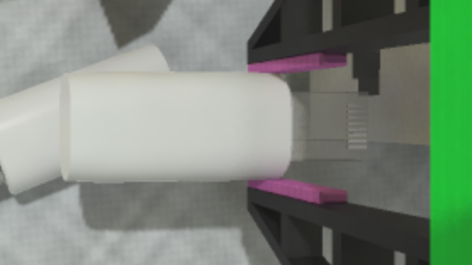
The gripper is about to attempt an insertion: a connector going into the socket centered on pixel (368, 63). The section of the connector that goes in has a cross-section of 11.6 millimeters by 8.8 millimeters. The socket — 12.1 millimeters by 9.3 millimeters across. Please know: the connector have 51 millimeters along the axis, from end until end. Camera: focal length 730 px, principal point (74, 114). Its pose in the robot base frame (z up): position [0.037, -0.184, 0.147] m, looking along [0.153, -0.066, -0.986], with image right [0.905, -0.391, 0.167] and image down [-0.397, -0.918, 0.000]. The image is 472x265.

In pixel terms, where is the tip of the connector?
(358, 126)
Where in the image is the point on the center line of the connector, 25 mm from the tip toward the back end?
(221, 126)
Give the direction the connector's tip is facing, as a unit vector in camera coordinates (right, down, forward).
[0.99, 0.00, 0.17]
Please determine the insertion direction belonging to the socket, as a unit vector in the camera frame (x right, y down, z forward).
[0.99, 0.01, 0.17]
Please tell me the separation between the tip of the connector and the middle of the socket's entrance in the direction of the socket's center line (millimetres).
6
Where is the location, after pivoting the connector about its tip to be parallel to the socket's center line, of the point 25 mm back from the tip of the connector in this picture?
(221, 125)
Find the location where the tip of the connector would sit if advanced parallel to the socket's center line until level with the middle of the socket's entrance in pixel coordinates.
(392, 126)
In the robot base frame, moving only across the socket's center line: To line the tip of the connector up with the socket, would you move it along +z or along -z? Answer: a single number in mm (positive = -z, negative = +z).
+8
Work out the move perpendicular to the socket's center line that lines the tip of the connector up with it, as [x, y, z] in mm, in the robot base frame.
[4.6, 10.5, -7.5]
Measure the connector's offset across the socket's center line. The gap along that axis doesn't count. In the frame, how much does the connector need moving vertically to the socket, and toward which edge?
11 mm, toward the top edge
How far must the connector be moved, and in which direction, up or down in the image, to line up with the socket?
11 mm up
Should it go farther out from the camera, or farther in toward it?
Farther out from the camera, 8 mm.
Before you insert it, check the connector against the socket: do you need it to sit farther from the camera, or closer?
Farther
